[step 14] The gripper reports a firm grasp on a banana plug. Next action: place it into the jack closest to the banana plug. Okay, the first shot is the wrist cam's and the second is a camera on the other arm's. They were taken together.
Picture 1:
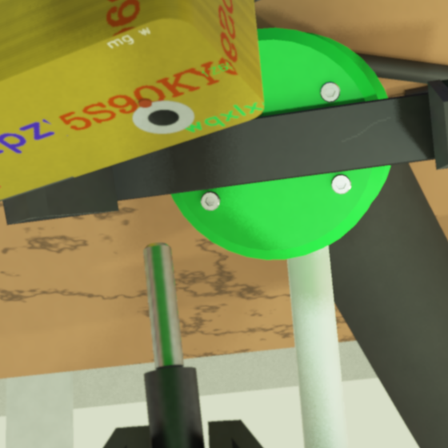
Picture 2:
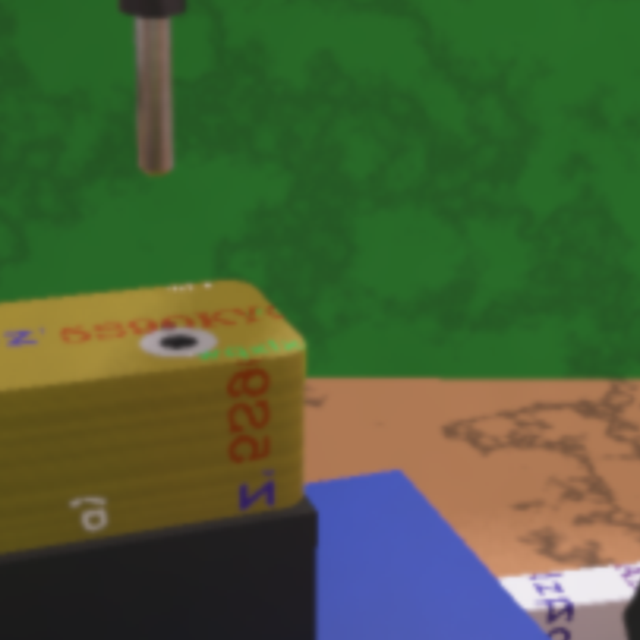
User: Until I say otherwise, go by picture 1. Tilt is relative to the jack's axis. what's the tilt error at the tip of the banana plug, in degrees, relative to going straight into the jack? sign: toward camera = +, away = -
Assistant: +6.4°
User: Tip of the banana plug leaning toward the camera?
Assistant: Yes
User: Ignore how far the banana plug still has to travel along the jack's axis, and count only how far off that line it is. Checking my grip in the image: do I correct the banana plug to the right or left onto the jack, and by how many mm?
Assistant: Right, 1.9 mm
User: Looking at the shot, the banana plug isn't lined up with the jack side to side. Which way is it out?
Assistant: Left
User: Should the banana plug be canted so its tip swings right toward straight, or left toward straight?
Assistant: Right
